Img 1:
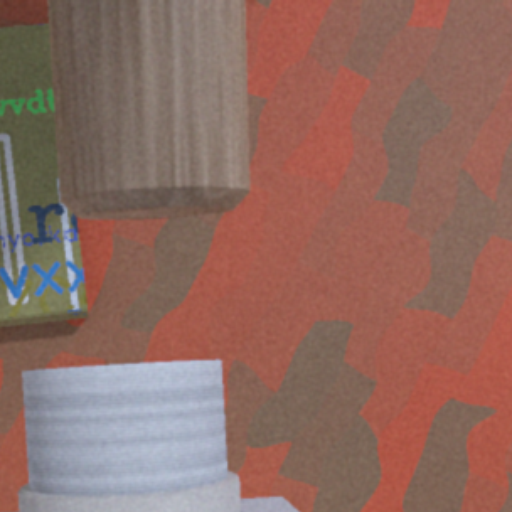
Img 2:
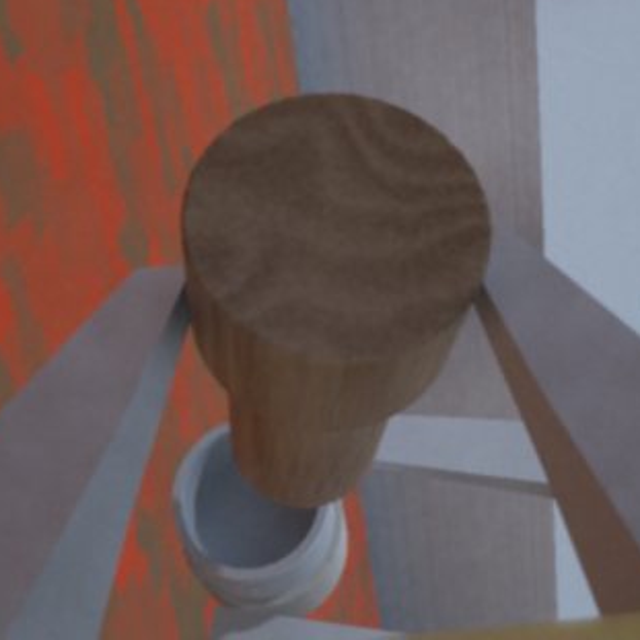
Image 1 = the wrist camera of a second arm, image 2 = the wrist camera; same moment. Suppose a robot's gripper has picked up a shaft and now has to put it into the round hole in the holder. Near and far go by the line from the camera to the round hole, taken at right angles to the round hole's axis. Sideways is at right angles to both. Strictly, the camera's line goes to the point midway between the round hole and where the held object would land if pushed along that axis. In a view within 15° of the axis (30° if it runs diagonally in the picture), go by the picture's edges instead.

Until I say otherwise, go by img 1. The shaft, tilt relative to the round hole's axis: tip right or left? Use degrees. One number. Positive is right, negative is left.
-1
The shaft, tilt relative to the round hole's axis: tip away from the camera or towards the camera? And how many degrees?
7 degrees away
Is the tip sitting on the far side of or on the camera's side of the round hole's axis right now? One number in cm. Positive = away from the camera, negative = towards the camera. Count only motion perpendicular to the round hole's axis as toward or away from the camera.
-1.0
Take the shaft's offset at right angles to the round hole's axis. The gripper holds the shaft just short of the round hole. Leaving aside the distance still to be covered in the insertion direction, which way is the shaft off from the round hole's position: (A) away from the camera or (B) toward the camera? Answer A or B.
B
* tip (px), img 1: (155, 213)
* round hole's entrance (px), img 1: (122, 366)
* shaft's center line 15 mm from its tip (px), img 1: (149, 83)
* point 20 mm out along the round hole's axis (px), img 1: (113, 215)
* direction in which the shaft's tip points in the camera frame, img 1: [0.05, 0.99, 0.16]
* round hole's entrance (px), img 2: (250, 494)
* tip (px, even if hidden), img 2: (304, 434)
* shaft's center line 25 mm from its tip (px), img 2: (313, 374)
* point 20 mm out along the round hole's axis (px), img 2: (234, 458)
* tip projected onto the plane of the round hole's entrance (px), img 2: (312, 469)
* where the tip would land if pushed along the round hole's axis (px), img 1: (163, 362)
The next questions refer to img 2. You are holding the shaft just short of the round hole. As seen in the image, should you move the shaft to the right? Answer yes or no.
No
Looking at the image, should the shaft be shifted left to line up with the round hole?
Yes
